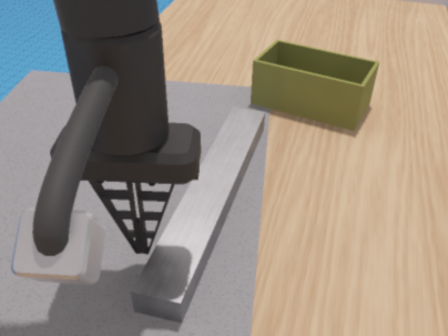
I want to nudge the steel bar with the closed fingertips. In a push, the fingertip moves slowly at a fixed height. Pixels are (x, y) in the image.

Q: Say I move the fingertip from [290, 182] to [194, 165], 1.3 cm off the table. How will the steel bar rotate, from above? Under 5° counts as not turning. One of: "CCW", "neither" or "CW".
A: CCW
